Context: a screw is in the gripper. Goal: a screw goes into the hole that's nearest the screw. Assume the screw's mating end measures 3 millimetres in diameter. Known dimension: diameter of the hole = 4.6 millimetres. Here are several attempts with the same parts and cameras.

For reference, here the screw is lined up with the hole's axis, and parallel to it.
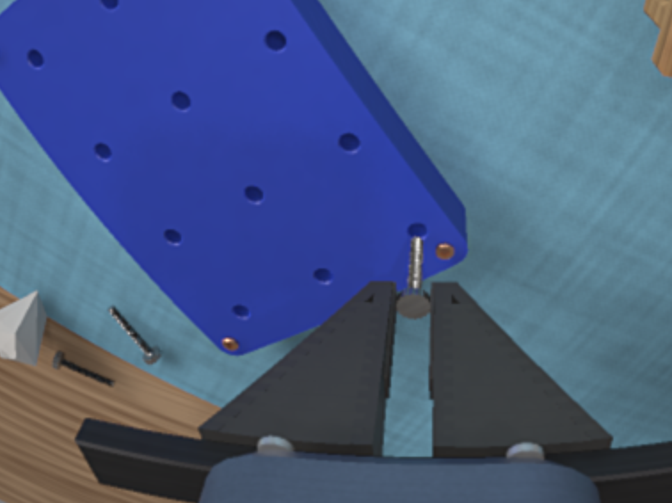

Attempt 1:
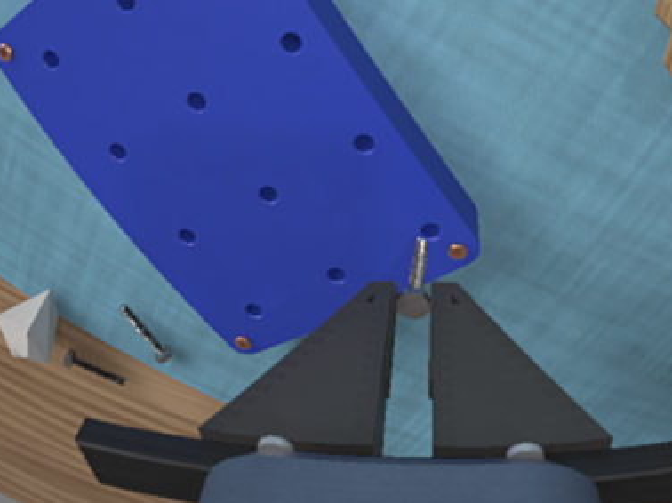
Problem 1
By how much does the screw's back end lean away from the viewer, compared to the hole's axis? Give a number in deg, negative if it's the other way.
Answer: -1

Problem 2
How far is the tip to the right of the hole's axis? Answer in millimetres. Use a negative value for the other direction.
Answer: -2

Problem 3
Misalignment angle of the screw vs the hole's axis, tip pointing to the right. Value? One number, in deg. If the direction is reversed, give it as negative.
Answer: 3

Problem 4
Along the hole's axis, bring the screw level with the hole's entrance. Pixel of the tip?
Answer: [423, 229]

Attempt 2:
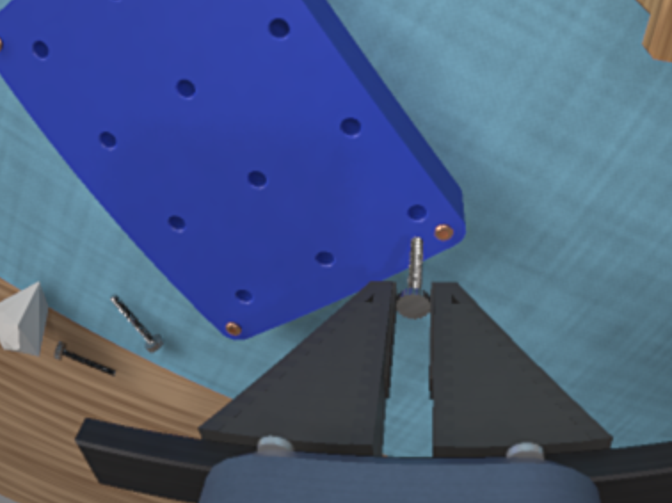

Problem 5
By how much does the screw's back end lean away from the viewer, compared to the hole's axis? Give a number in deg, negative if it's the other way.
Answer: -1

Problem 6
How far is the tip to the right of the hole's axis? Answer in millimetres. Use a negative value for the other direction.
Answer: 0

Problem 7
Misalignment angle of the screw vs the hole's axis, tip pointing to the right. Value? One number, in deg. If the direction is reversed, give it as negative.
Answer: 1

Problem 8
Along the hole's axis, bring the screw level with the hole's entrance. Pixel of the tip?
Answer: [417, 217]

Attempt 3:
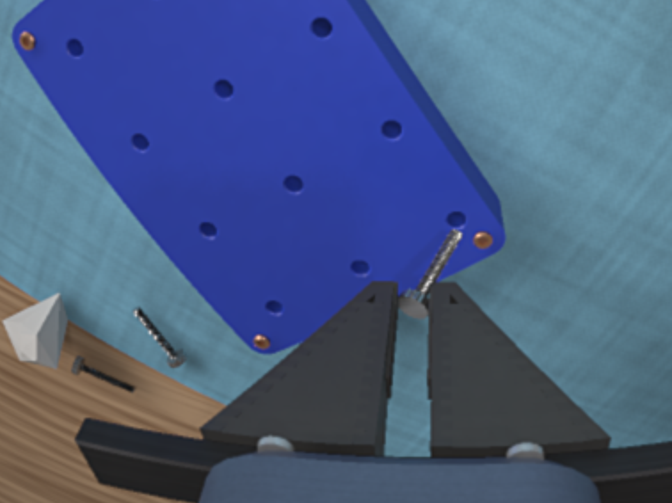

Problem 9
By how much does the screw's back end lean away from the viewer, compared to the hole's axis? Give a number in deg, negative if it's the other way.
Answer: 14

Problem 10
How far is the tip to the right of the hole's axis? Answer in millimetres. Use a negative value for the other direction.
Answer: 0

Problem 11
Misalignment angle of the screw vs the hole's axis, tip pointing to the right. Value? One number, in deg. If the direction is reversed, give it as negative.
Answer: 24

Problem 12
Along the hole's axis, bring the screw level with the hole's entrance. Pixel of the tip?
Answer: [455, 213]

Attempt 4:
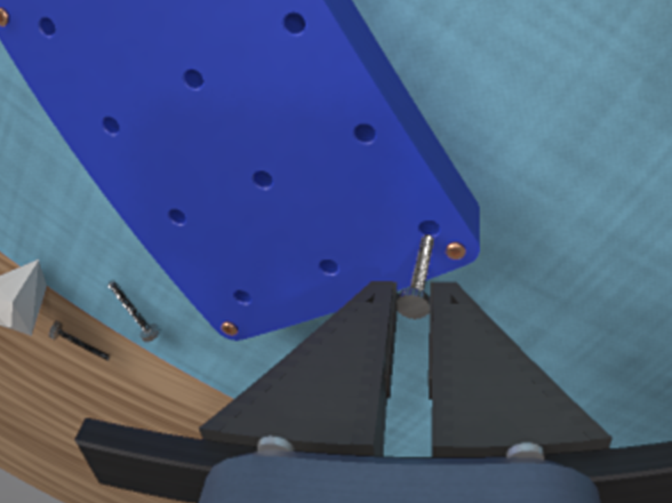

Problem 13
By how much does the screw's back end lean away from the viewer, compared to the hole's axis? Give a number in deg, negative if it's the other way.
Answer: 2

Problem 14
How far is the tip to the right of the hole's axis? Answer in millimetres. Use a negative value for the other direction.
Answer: 0

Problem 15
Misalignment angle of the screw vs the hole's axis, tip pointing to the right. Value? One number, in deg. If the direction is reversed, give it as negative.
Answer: 3

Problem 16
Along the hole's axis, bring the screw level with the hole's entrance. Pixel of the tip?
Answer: [427, 238]

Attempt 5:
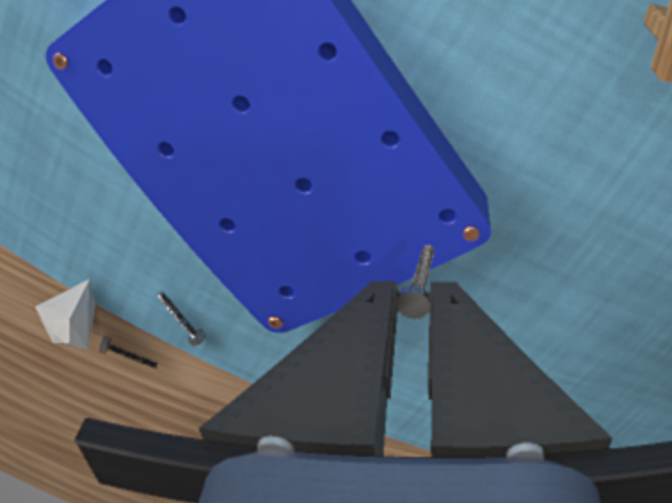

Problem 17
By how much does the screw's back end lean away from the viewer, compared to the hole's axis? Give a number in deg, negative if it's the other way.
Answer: -6

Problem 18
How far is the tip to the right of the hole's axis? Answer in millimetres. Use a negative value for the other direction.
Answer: -5

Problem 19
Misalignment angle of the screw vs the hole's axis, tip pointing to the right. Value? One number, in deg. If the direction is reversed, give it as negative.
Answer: 7

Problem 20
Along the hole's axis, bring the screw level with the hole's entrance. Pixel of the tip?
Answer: [430, 192]

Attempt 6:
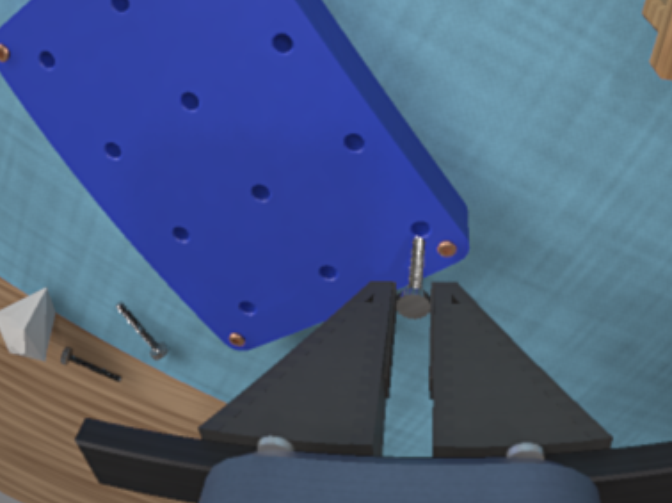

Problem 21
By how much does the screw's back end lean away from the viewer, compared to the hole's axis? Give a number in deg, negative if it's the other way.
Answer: 0

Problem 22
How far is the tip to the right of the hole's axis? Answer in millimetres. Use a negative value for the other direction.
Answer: 0

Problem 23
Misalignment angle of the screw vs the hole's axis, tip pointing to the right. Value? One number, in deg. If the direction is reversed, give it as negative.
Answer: 1

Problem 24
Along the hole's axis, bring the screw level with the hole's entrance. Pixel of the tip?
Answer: [420, 223]

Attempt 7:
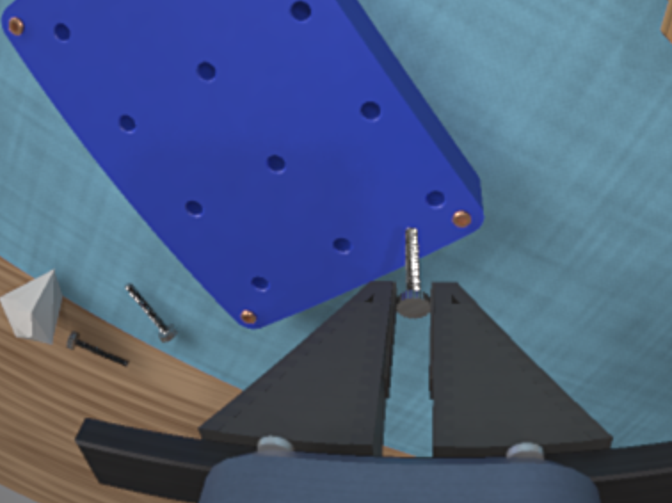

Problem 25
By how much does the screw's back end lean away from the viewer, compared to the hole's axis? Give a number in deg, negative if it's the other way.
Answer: 9

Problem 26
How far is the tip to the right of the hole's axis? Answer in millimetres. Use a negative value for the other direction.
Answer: -5

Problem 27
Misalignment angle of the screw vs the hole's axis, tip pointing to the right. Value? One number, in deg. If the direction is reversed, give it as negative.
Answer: -4

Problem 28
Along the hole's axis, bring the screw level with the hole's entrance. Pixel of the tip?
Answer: [413, 203]
